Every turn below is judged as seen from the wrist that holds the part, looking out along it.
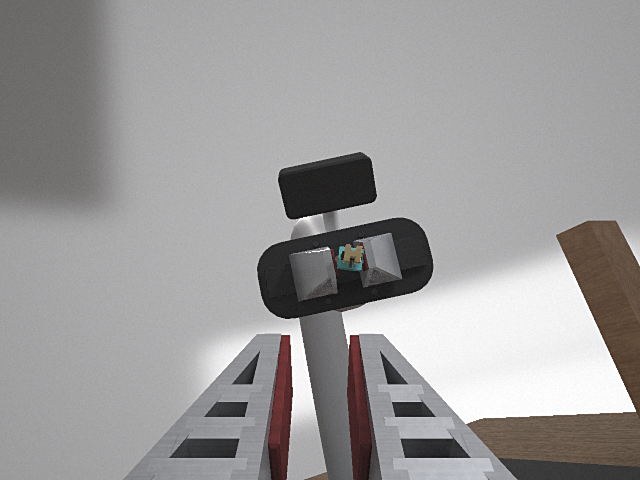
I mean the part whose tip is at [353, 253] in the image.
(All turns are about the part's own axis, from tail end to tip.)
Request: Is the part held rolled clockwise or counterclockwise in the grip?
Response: counterclockwise
